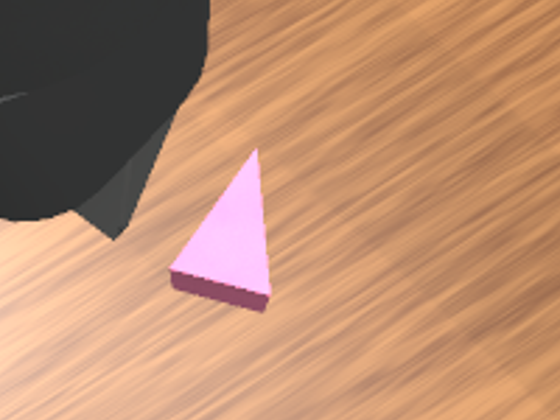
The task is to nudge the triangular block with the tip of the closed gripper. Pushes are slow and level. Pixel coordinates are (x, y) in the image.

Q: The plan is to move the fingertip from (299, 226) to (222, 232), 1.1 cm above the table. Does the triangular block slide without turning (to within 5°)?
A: No
